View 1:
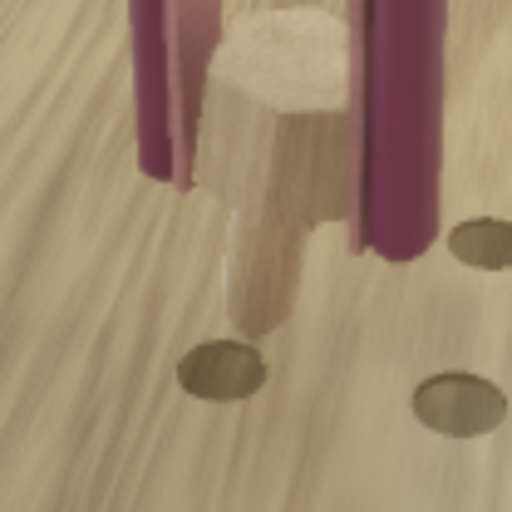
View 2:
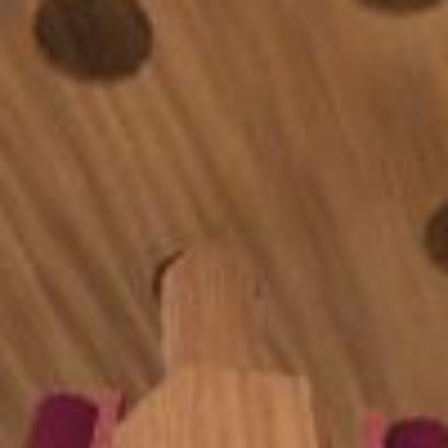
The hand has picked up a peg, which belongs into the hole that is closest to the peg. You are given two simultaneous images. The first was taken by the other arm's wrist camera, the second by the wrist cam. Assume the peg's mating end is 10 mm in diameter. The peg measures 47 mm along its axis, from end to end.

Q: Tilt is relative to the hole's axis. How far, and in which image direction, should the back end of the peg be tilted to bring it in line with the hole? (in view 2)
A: 10° to the left
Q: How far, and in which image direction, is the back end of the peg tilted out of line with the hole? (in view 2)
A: 10° to the right
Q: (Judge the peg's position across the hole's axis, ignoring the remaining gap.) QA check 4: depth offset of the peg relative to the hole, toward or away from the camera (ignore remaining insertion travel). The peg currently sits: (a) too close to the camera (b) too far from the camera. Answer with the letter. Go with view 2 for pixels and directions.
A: a
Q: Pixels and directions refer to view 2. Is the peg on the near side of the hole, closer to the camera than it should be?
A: Yes
